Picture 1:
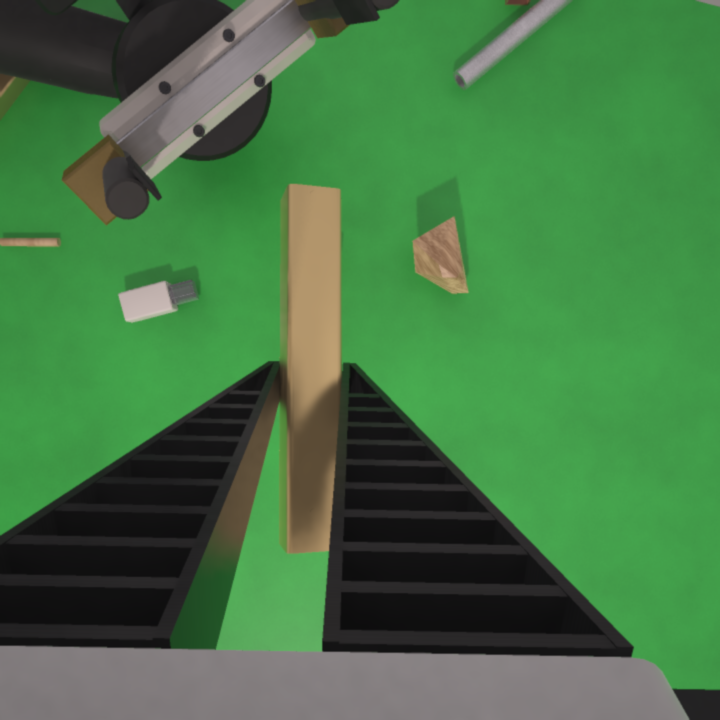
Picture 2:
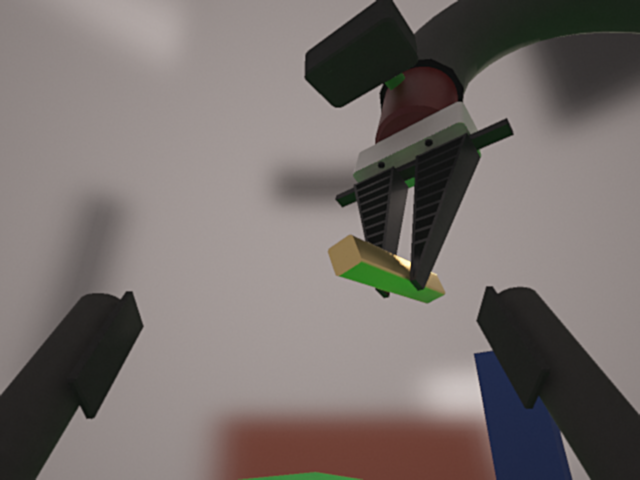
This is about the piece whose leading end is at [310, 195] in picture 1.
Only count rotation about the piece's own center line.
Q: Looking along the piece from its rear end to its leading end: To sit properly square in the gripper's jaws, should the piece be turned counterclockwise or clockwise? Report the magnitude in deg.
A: Counterclockwise, 16°
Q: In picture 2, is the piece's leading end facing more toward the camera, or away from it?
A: Toward
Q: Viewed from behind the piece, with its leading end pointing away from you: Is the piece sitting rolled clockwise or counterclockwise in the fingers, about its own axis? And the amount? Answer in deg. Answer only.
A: Clockwise, 16°
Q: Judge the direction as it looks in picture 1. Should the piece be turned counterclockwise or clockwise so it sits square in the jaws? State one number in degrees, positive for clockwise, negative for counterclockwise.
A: -16
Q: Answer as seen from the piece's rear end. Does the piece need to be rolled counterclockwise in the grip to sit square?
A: Yes
